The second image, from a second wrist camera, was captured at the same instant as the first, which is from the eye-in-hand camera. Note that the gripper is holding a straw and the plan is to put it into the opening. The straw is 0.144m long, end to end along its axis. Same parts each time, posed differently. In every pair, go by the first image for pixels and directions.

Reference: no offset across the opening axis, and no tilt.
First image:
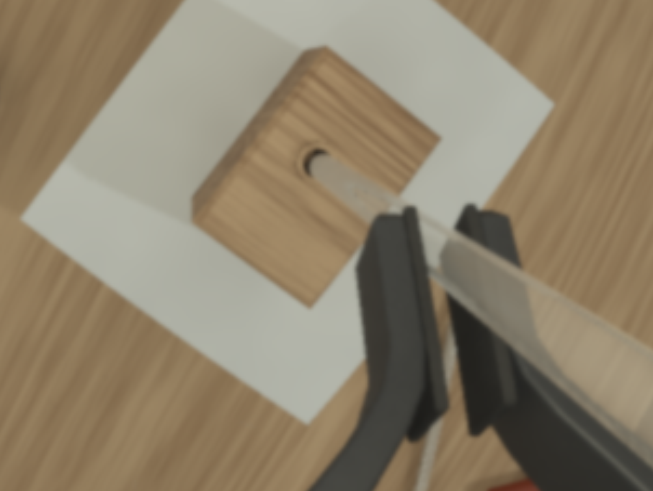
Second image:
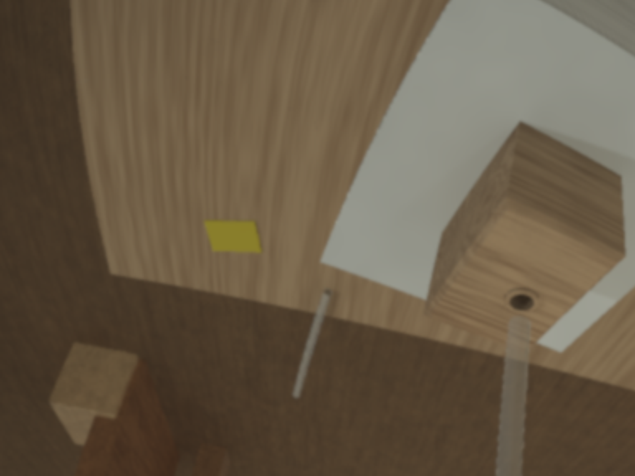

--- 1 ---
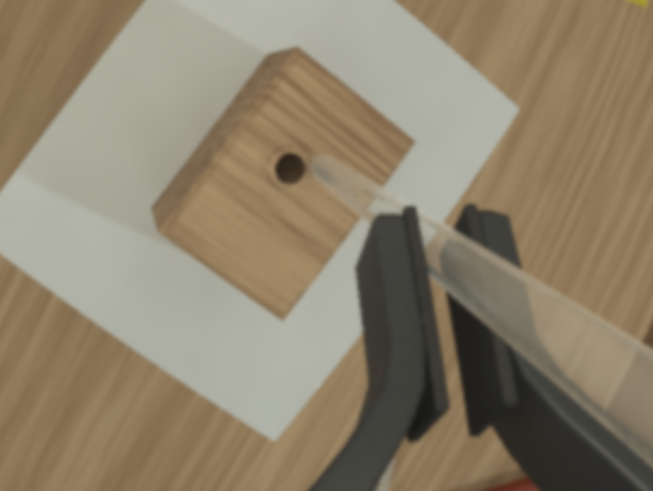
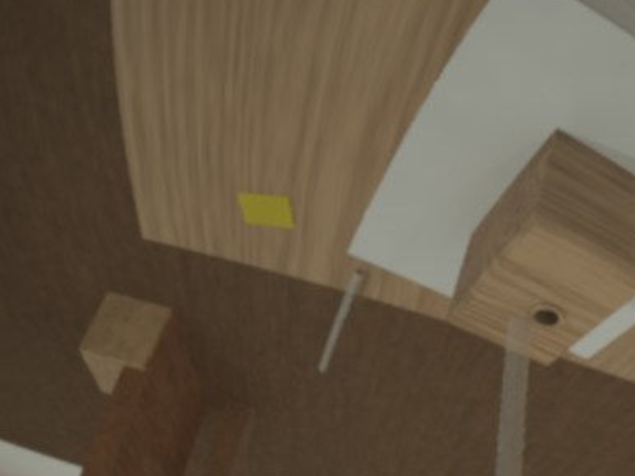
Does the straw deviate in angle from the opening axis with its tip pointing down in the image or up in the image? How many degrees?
1 degree up
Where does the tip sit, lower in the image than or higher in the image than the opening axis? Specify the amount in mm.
0 mm
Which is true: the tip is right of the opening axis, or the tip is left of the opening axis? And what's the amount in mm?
7 mm right

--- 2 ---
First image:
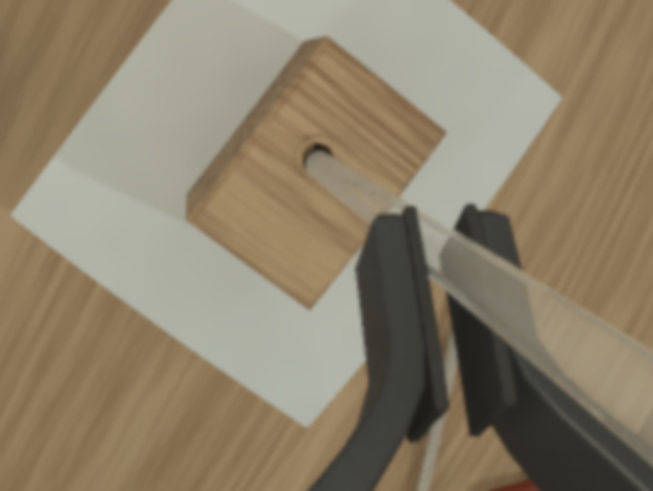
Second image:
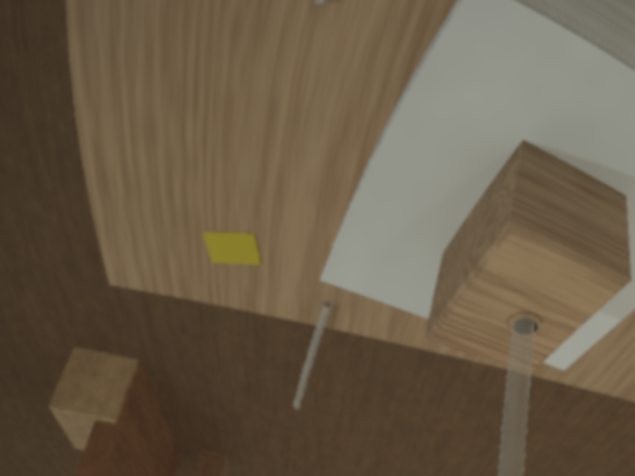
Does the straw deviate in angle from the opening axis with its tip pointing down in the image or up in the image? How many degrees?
0 degrees
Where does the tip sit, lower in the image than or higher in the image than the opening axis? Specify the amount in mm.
1 mm lower
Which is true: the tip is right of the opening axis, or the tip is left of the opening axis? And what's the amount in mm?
0 mm
